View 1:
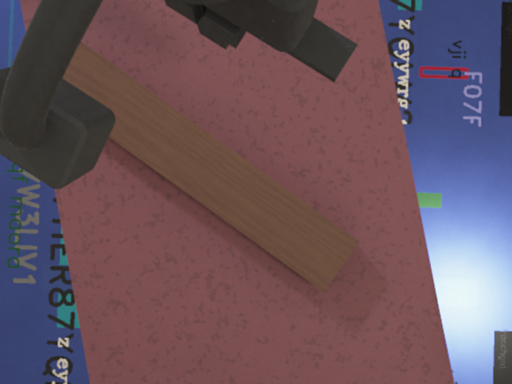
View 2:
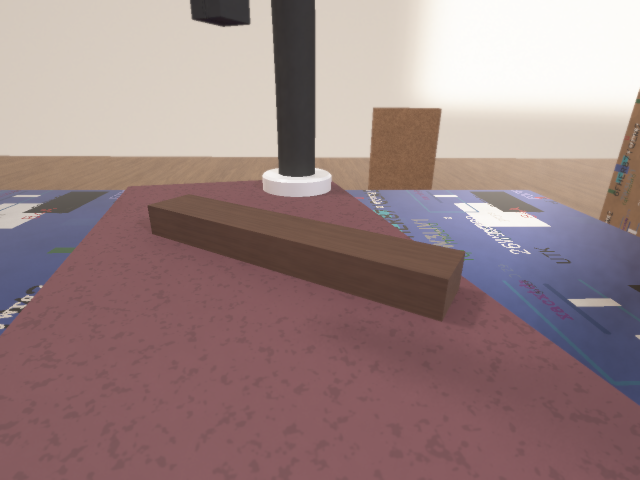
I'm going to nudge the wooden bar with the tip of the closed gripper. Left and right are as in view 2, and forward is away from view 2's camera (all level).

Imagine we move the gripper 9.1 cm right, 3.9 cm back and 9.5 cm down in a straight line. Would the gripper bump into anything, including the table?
No.
